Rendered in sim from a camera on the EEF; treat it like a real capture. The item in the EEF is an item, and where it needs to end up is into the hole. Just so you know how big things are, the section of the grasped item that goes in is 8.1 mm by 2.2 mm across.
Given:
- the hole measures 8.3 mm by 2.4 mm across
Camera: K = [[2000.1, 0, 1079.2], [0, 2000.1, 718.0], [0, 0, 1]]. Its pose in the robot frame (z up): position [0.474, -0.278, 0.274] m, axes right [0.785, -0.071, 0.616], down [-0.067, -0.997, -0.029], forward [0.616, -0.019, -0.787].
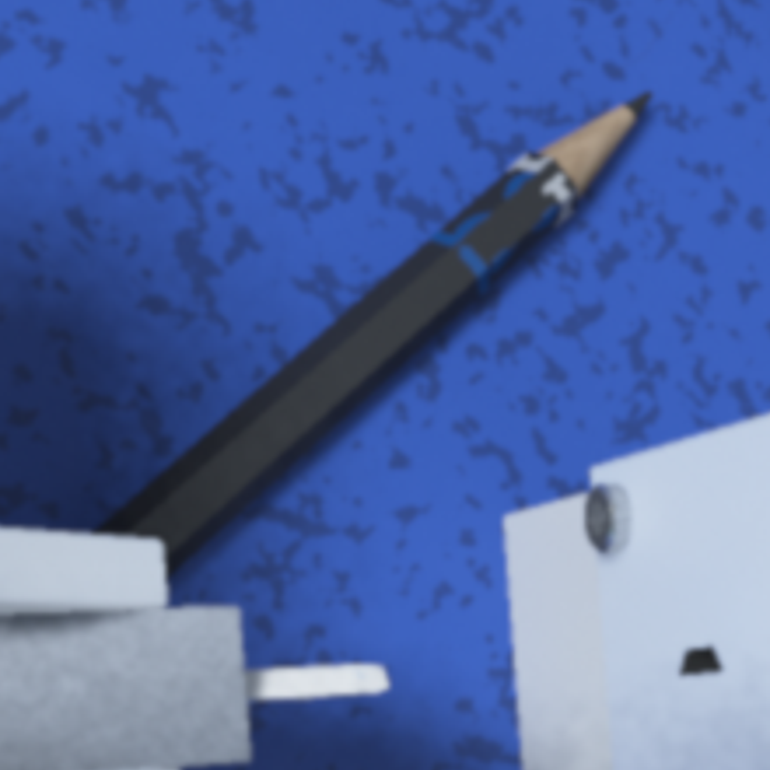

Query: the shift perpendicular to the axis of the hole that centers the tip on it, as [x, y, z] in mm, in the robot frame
[0.0, 0.0, 0.0]
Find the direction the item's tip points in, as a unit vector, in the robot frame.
[1.00, 0.00, 0.00]
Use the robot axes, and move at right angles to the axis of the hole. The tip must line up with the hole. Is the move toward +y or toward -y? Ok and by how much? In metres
0.0000 m
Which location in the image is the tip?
(373, 679)
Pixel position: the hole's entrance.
(700, 661)
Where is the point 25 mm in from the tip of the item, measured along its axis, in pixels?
(26, 698)
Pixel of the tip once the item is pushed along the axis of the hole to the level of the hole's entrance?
(700, 661)
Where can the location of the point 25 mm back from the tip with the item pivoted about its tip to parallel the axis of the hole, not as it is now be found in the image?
(26, 698)
